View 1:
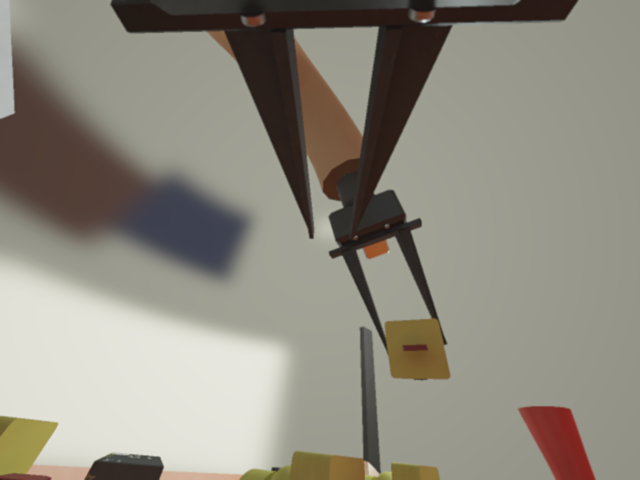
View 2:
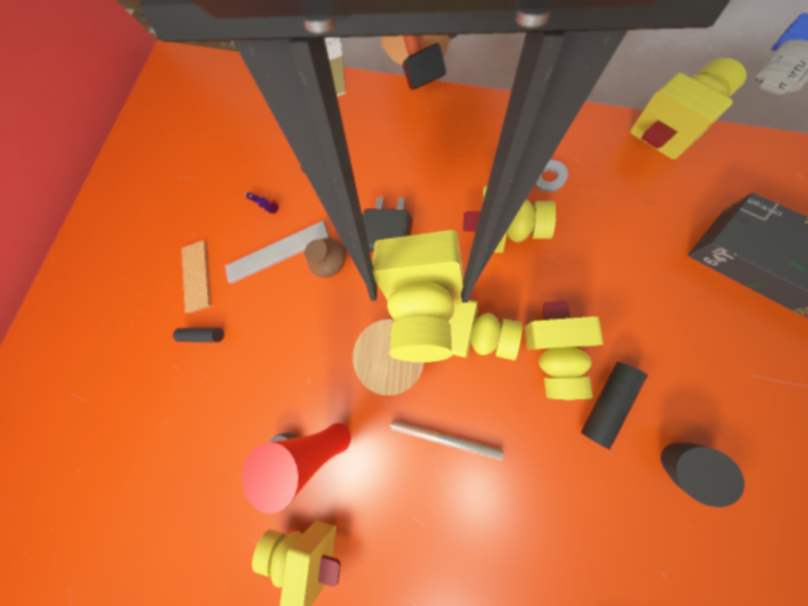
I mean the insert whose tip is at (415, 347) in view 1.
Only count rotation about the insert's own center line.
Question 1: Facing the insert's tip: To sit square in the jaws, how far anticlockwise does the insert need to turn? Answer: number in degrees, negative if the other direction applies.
12.4
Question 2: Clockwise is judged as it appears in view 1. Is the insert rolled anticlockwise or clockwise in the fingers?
clockwise
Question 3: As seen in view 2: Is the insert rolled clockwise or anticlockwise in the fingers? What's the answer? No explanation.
anticlockwise
